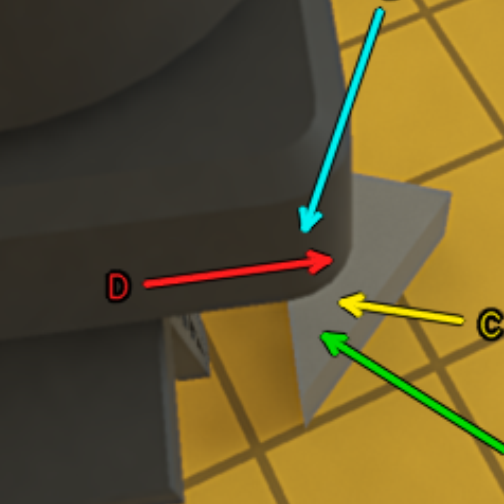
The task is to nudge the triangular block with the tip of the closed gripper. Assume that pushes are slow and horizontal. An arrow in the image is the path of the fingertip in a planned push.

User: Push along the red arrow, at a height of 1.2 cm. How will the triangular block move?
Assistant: It slides along with almost no turn.
